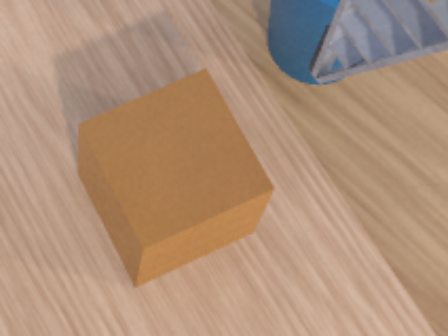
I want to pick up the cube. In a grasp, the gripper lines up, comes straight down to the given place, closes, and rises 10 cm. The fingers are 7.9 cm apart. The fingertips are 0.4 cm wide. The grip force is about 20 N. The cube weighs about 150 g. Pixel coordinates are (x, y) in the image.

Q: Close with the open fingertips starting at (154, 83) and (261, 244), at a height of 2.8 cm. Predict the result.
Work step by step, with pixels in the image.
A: Way in: clear.
The fingers overlap it by 2.7 cm from their tips.
Width at the pads: 5.4 cm
Once gripped, the pads press on it about 5° from head-on.
Weight: about 150 g
Center of mass: (169, 180), 1.7 cm horizontally from the middle of where it's gripped
The pads can hold that.
Answer: It's held firmly, and lifts cleanly.
